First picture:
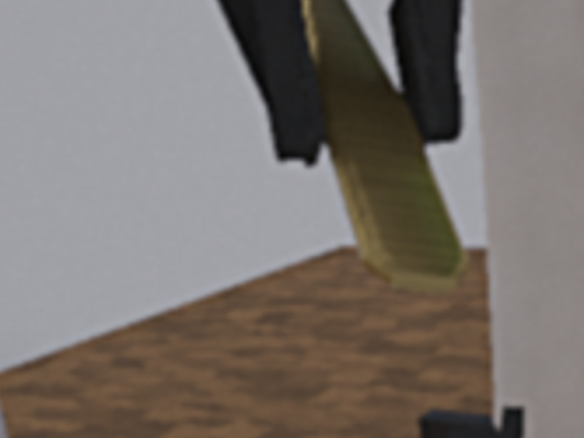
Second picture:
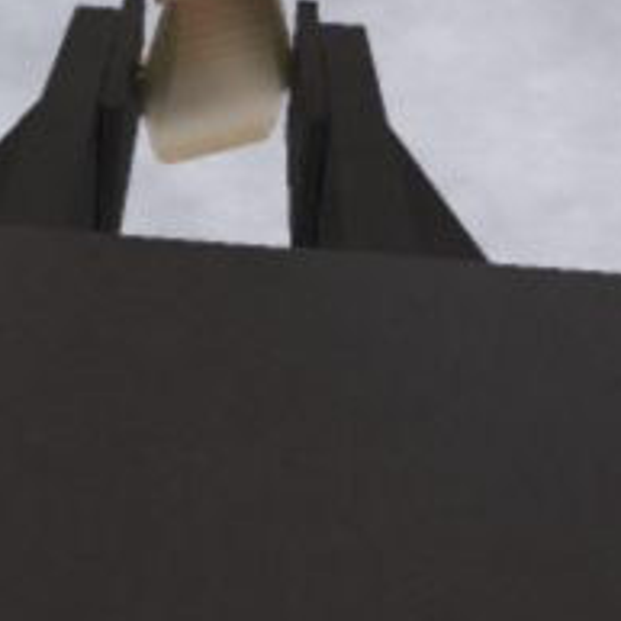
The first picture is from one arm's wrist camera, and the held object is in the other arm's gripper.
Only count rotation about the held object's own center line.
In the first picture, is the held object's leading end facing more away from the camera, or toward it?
toward
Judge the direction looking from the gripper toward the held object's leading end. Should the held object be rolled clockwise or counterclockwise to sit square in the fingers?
clockwise
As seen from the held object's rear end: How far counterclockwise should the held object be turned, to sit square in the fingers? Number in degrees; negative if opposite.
-18
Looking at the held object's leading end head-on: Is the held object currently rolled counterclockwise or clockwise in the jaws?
clockwise
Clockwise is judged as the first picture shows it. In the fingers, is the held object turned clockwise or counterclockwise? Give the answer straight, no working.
clockwise
